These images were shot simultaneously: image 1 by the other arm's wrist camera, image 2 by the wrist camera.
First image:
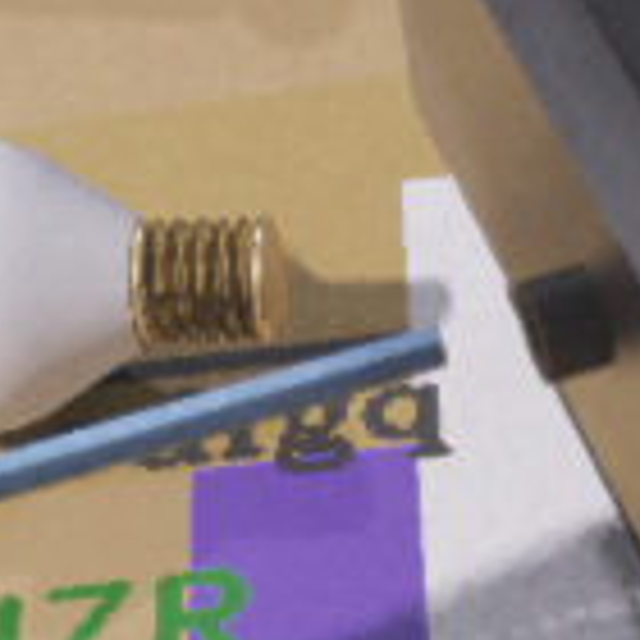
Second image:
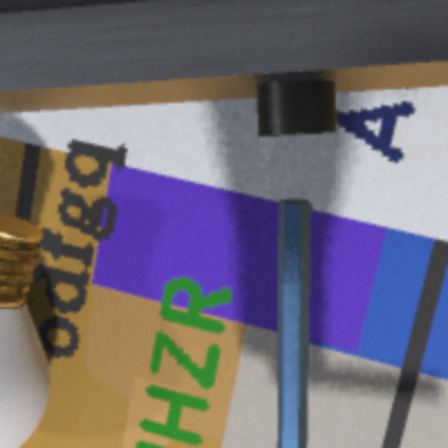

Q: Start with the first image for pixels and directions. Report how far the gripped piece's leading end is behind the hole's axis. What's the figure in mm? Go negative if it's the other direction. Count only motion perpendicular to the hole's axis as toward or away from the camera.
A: -1
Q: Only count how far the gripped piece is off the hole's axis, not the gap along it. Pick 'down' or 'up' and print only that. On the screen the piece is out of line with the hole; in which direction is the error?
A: up
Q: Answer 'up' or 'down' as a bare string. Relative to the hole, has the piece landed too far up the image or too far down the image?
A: up
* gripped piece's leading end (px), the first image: (443, 345)
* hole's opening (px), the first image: (532, 334)
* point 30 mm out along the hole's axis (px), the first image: (127, 456)
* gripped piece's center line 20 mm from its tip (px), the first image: (171, 427)
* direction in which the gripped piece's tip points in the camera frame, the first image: [0.93, -0.28, 0.23]
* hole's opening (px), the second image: (297, 134)
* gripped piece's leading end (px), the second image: (294, 200)
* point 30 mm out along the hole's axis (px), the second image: (309, 417)
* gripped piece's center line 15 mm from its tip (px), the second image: (293, 340)
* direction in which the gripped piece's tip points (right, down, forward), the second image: [0.00, -0.97, -0.25]
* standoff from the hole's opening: 7 mm
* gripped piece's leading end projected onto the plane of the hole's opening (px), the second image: (292, 134)
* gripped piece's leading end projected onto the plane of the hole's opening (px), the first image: (529, 319)
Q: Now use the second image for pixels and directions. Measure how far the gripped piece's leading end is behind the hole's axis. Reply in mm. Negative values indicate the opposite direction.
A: -1
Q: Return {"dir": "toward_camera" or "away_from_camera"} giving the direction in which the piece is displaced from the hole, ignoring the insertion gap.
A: {"dir": "toward_camera"}
